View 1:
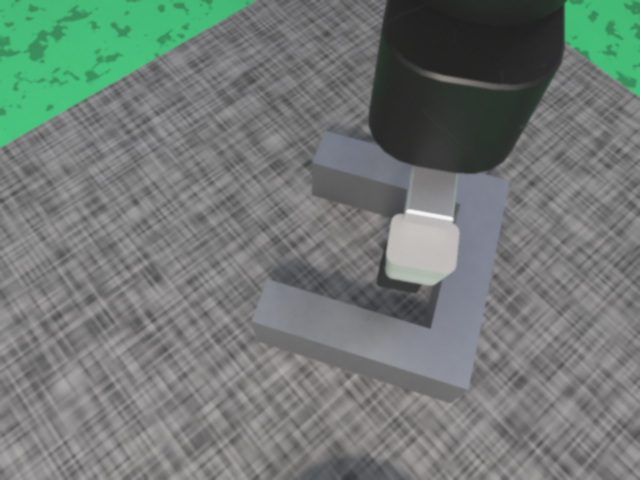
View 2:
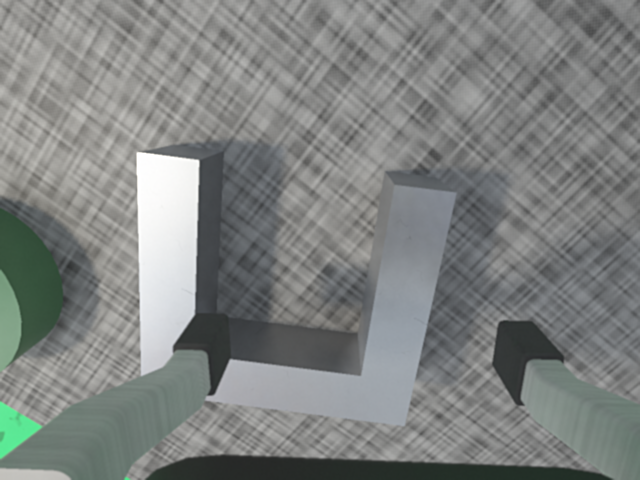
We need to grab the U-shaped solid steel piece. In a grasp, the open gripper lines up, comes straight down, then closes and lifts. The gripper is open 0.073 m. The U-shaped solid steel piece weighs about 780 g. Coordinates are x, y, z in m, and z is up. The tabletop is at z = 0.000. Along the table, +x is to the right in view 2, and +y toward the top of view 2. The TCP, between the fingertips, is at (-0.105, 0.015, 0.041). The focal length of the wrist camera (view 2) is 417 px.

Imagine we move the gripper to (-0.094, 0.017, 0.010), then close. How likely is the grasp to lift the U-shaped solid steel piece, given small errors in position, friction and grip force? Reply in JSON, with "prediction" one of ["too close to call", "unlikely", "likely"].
{"prediction": "too close to call"}
